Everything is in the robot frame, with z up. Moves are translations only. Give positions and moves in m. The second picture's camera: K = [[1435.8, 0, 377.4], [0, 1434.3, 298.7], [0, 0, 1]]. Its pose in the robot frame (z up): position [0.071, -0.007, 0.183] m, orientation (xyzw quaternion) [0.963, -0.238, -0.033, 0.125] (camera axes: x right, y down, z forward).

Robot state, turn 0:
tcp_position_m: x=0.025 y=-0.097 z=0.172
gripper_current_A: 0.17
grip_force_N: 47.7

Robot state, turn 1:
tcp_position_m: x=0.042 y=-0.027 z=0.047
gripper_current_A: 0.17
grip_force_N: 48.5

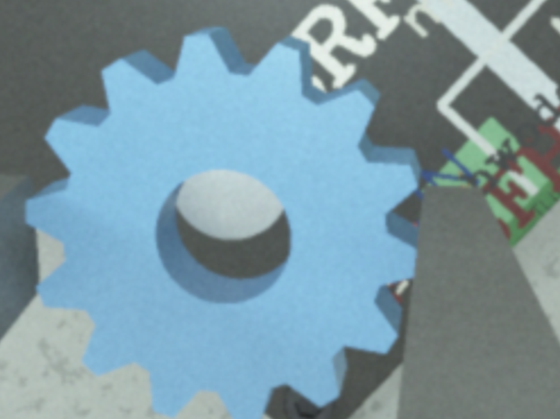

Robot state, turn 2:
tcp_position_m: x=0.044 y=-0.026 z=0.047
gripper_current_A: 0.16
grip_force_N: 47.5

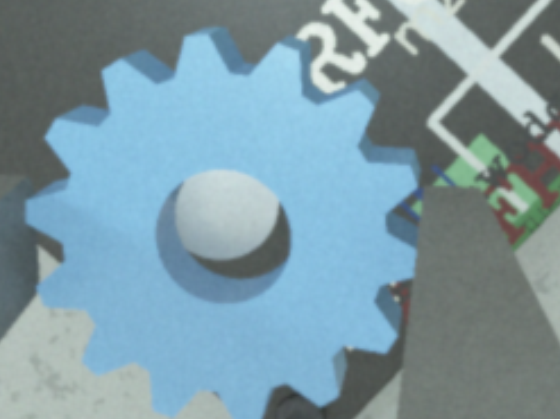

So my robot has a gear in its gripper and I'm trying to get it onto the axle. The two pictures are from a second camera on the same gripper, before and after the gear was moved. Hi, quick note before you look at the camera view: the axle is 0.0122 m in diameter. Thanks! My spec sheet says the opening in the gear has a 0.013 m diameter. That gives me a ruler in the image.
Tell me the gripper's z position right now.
0.047
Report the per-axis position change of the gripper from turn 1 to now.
x=0.002 y=0.001 z=0.000
